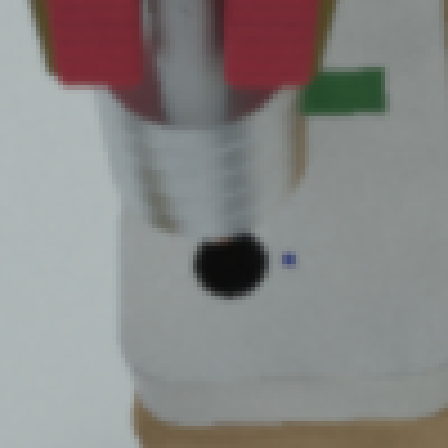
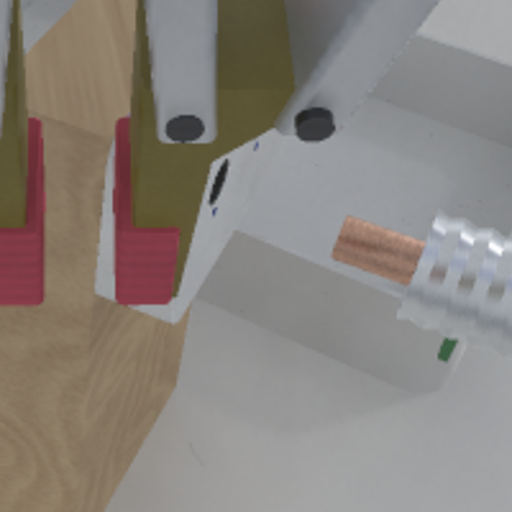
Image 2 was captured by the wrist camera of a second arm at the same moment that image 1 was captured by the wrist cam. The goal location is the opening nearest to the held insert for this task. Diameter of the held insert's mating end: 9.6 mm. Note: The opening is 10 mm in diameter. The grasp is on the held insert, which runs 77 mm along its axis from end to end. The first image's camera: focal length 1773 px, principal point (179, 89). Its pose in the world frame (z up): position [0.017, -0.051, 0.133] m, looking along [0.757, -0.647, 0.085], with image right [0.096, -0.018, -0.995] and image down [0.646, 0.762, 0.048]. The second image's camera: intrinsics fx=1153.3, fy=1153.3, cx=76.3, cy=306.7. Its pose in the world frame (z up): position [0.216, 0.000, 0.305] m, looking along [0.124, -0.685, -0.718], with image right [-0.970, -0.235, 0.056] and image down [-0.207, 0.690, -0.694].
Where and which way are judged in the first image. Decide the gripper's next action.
Swing the held insert's tail end 2 degrees left, pivoting on its leading end. Shift the held insert 1 mm right and 4 mm to the far side. Then guide it straight in.

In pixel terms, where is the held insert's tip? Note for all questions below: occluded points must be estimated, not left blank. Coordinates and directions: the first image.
(213, 207)

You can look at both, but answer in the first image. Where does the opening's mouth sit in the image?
(230, 263)

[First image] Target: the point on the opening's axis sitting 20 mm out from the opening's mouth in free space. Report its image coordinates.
(219, 205)

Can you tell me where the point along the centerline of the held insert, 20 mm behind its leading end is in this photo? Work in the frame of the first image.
(205, 133)

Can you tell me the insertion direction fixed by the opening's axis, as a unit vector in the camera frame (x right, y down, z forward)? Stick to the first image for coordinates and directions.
[0.10, 0.46, 0.88]

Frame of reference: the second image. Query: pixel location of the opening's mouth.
(219, 182)

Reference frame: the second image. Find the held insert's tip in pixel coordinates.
(338, 236)

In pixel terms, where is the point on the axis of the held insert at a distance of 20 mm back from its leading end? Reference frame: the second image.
(434, 270)

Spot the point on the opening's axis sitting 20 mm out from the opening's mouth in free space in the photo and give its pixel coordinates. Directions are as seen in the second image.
(307, 213)

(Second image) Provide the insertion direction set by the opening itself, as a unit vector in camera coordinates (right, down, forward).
[-0.89, -0.35, 0.27]

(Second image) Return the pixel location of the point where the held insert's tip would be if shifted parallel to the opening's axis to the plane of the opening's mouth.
(212, 191)

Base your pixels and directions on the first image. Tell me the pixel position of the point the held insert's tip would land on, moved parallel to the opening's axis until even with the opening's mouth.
(229, 288)

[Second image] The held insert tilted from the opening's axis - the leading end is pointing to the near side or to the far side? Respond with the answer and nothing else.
Near side
